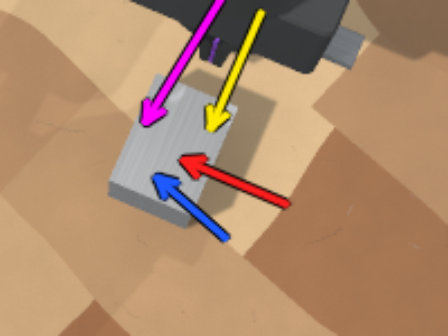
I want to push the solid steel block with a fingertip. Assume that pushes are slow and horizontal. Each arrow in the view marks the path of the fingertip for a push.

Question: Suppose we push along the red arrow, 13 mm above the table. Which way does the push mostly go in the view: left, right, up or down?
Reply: left

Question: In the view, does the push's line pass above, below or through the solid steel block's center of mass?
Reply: Through it

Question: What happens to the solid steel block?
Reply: It slides along with almost no turn.
